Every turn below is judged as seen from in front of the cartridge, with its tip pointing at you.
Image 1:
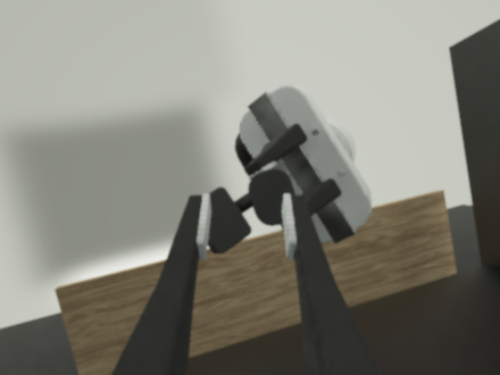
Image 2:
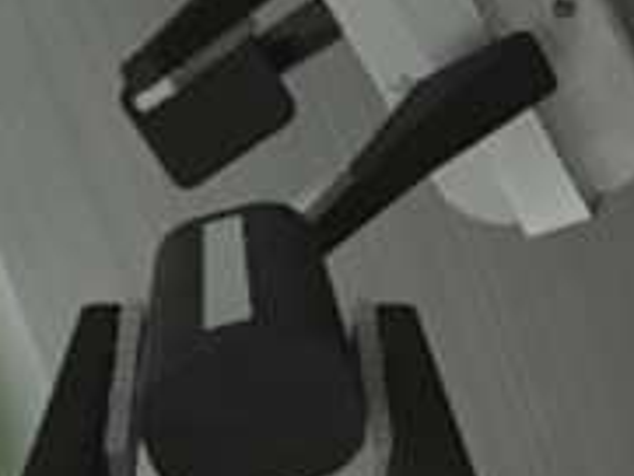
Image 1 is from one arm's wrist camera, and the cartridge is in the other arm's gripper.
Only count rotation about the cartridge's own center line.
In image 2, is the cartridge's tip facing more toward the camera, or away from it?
Away
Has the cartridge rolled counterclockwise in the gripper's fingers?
No
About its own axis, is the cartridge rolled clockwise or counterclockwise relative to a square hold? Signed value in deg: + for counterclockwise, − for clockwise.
-15
